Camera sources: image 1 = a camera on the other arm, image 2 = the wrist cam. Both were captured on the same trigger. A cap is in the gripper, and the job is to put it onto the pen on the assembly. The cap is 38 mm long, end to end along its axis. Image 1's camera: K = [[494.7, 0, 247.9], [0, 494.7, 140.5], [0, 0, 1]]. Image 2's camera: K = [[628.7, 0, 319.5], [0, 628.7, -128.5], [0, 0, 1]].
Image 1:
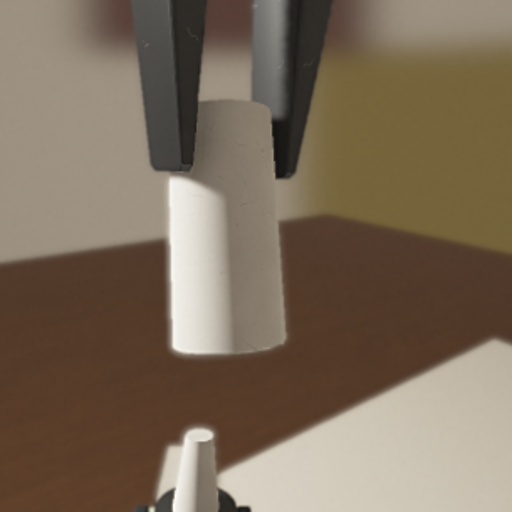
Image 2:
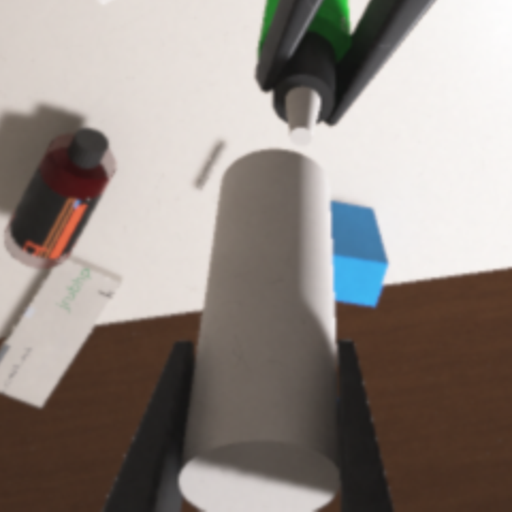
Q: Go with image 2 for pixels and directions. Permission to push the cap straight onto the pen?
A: Not yet. Swing the cap's back end 2.1 degrees left and 7.7 degrees towards the camera, pivoting on its leading end. Move the cap 4.0 mm right and 1.3 mm away from the camera. Then push it straight on.
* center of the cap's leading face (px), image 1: (230, 343)
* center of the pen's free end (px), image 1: (199, 435)
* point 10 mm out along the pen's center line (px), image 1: (202, 368)
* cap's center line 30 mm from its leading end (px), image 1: (221, 160)
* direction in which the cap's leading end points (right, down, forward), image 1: [0.06, 0.98, -0.21]
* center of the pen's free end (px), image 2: (300, 137)
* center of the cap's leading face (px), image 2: (274, 186)
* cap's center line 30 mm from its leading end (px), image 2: (264, 397)
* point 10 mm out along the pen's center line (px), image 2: (299, 177)
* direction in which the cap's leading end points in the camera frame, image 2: [-0.02, -0.42, 0.91]
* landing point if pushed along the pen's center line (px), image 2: (280, 129)
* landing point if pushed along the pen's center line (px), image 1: (226, 433)
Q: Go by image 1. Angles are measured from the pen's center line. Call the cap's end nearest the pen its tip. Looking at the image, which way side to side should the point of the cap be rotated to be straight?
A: Left
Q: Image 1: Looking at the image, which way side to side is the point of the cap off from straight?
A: Right
